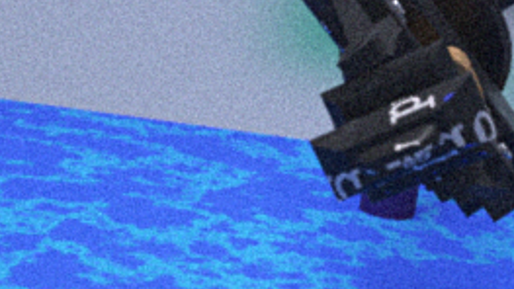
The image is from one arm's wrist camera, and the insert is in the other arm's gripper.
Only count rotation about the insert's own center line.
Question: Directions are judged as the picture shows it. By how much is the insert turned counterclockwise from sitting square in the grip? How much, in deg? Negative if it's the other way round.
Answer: -12

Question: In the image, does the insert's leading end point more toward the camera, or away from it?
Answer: Toward

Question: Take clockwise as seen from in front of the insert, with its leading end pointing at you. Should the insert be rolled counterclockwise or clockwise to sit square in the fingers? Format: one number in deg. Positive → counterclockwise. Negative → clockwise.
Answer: 12
